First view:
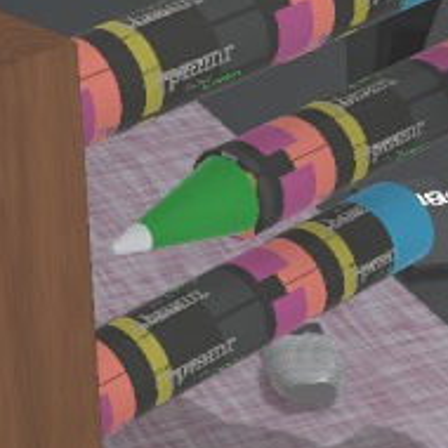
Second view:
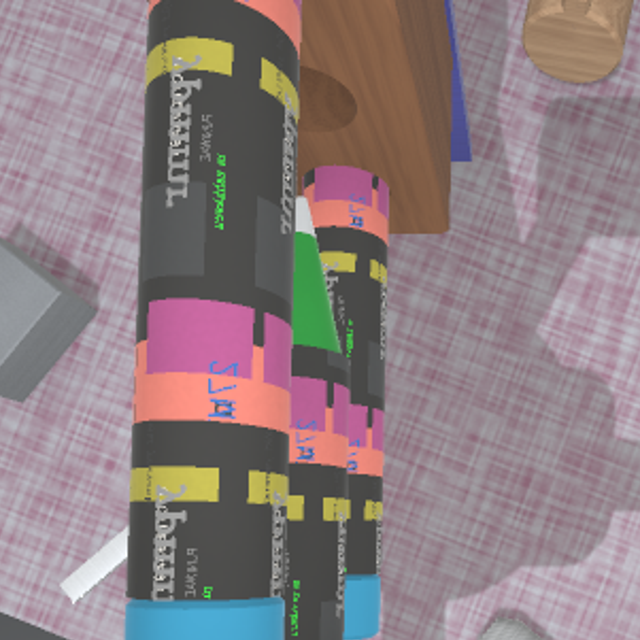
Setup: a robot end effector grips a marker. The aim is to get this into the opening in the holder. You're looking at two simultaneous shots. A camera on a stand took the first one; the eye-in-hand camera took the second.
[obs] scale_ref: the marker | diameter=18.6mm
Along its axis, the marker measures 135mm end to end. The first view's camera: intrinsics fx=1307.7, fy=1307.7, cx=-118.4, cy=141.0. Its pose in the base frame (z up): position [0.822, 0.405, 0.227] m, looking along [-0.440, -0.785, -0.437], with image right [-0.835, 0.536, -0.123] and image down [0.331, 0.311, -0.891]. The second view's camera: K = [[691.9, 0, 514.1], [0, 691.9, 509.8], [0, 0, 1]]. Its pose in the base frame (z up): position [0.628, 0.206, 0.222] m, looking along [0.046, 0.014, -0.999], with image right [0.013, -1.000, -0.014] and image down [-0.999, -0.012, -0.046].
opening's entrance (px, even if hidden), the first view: (38, 270)
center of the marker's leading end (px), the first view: (111, 250)
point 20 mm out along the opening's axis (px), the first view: (123, 229)
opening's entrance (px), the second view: (302, 100)
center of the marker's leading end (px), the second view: (301, 198)
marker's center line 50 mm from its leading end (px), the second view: (294, 474)
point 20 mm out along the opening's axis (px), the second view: (299, 210)
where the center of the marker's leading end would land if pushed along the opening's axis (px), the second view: (304, 110)
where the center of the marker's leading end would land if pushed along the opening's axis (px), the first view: (41, 285)
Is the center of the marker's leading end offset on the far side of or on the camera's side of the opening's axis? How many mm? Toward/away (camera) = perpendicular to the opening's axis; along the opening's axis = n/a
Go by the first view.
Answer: far side, 1 mm
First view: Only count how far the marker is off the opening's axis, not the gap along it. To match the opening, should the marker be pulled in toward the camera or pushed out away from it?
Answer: Pulled in
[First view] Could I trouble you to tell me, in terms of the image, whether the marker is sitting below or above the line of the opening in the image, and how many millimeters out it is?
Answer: Below, 3 mm
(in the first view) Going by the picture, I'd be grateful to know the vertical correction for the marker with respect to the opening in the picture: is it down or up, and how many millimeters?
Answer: Up, 3 mm
